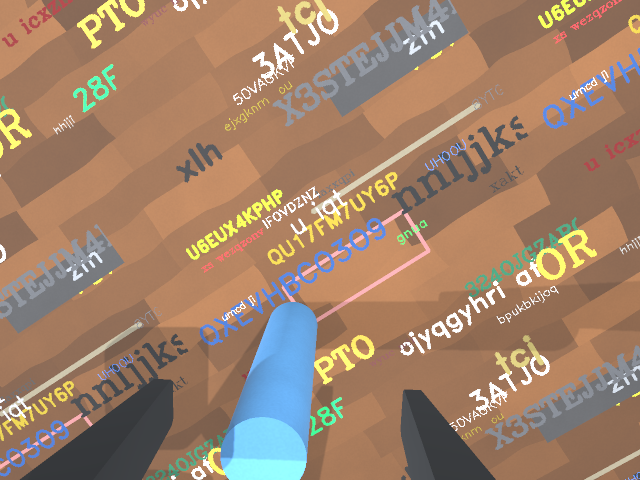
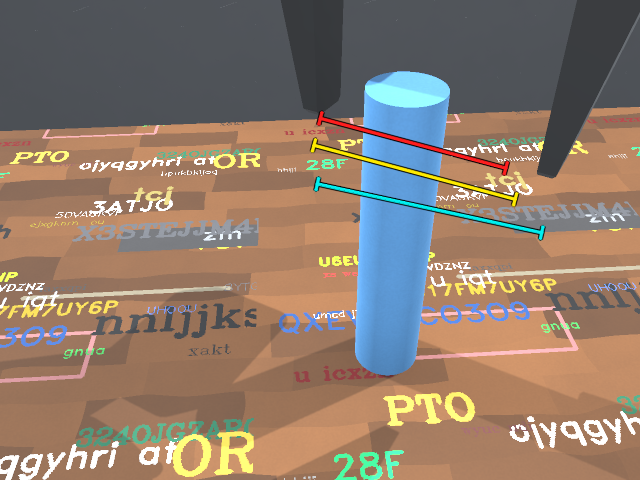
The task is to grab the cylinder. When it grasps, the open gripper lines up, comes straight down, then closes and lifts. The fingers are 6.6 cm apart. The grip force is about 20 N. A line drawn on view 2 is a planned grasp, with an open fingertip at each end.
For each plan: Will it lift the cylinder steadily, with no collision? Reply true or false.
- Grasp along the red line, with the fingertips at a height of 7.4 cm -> false
